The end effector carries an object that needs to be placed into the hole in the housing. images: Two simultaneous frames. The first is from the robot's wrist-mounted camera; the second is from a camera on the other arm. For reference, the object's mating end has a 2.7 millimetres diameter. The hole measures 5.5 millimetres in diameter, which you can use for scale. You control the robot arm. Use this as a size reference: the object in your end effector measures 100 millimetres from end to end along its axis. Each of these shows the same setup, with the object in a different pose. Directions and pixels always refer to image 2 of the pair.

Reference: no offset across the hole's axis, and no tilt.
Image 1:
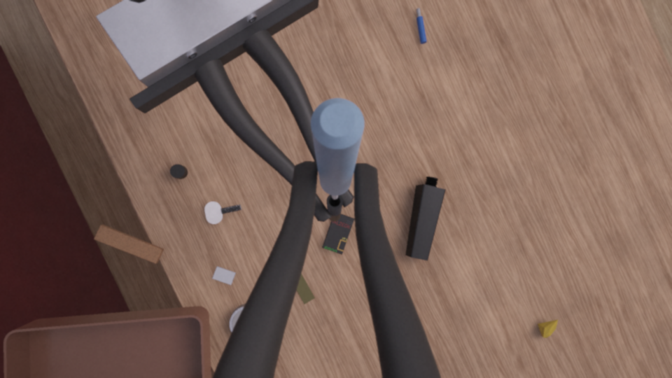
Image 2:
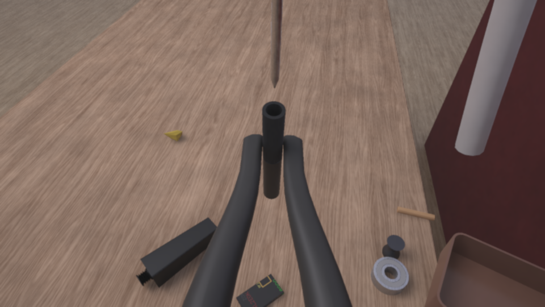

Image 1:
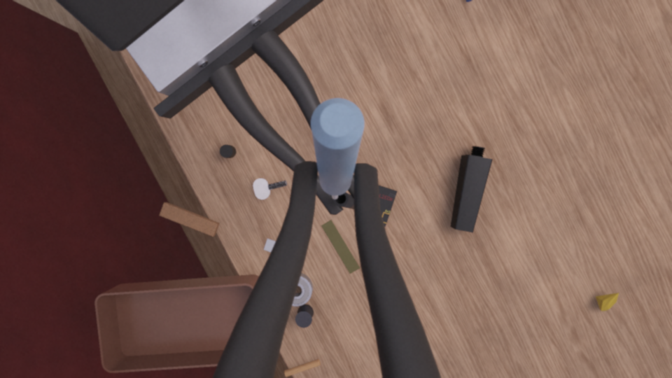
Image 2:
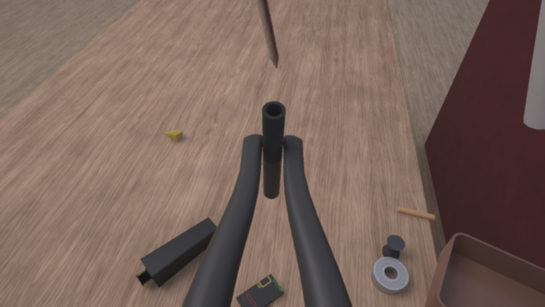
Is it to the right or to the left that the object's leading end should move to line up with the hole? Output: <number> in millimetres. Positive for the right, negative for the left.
0
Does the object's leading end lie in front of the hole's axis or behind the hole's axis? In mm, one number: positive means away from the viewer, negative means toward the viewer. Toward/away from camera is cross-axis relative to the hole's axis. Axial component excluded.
0
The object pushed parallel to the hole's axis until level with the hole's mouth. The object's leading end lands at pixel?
(275, 108)

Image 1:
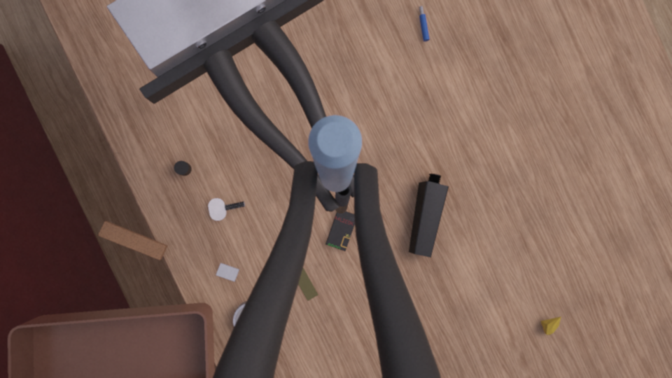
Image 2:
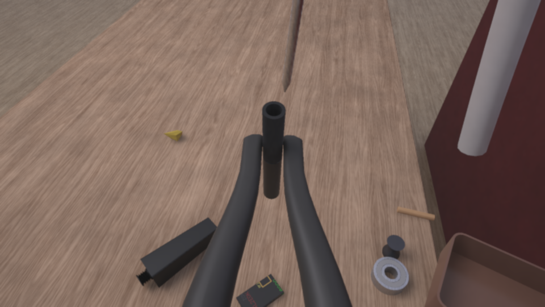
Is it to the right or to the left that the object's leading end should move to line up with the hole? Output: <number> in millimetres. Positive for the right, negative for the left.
-3
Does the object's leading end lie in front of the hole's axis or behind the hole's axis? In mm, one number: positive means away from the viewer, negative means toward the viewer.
-2
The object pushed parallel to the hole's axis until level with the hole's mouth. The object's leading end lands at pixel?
(283, 114)

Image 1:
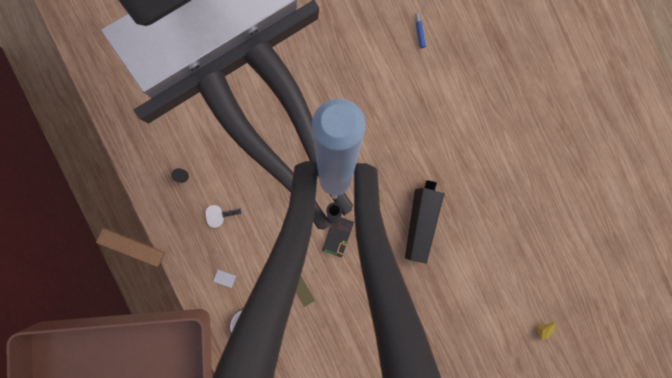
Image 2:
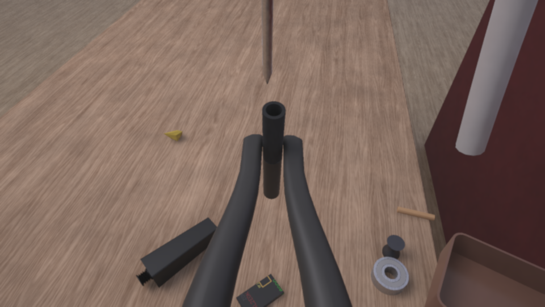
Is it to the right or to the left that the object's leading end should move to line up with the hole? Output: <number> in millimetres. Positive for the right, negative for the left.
2
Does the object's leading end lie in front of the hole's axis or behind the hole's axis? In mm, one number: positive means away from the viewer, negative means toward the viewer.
-3
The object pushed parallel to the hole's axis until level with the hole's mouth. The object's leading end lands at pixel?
(267, 117)
